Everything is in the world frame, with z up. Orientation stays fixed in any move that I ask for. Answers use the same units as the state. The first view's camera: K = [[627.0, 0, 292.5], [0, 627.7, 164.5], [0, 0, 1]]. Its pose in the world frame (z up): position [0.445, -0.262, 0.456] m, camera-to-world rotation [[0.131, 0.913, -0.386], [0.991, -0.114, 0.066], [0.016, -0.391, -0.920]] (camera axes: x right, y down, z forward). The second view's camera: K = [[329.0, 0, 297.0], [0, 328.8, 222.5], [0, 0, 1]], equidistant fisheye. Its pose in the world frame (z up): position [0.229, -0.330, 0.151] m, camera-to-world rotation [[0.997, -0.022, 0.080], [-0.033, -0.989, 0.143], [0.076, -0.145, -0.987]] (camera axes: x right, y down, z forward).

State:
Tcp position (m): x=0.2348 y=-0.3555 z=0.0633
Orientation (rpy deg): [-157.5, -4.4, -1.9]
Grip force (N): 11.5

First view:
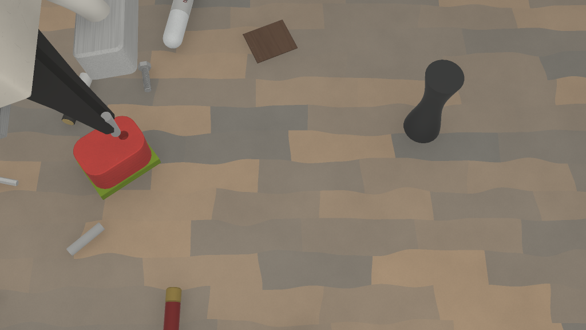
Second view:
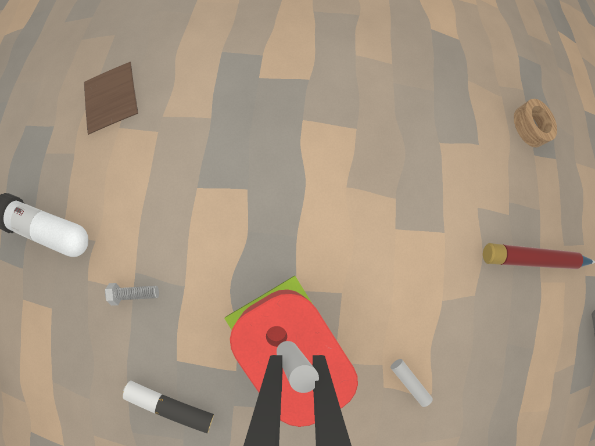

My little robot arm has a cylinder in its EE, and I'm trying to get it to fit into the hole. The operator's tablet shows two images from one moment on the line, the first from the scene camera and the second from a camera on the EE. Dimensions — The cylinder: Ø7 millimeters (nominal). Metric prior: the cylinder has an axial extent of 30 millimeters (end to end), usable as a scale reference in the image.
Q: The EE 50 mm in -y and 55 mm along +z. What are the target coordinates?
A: x=0.2348 y=-0.4055 z=0.1183
